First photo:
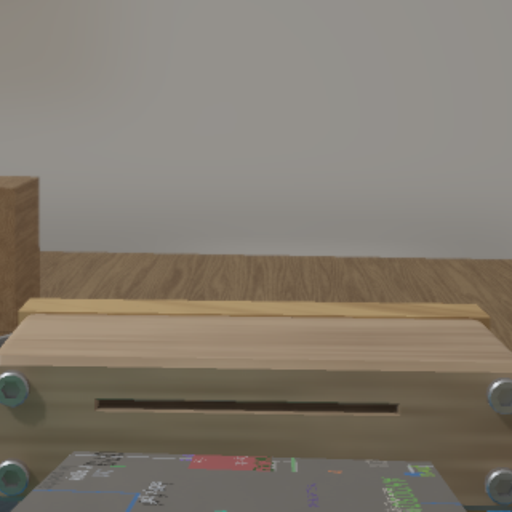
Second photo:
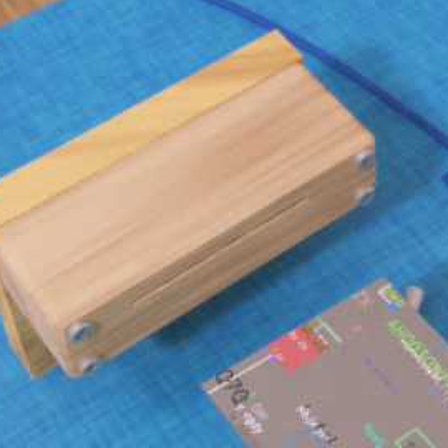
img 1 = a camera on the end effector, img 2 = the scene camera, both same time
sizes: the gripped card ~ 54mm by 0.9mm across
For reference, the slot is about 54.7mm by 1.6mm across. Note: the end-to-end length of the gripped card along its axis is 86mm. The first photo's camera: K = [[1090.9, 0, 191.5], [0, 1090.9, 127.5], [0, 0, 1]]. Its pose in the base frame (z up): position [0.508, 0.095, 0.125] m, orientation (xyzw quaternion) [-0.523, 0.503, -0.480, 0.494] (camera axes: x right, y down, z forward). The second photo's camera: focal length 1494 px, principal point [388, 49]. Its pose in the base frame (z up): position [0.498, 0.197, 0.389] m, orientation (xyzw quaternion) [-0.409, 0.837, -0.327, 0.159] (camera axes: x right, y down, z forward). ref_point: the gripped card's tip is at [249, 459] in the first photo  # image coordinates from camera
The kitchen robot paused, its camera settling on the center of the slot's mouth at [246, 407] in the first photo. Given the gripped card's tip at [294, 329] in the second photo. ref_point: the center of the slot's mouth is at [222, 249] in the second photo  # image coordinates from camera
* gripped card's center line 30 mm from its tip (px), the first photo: [243, 504]
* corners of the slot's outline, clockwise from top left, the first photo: [100, 400], [394, 405], [394, 413], [100, 409]
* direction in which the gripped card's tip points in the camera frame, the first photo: [0.08, 0.11, 0.99]
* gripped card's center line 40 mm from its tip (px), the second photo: [385, 434]
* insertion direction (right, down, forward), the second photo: [-0.61, -0.58, 0.53]
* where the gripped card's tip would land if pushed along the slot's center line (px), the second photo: [221, 244]
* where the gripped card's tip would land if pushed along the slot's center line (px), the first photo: [246, 395]
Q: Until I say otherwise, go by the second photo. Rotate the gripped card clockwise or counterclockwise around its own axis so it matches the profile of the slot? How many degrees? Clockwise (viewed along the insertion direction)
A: 0°
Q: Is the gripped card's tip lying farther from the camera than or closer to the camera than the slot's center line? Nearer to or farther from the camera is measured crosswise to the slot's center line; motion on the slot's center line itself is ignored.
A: closer
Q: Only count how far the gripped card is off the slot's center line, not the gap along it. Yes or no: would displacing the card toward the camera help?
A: No
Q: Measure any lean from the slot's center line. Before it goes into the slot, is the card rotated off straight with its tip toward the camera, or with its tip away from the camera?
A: It's rotated with its tip away from the camera.
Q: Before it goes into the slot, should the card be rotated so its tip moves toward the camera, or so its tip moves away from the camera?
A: It should be rotated so its tip moves toward the camera.
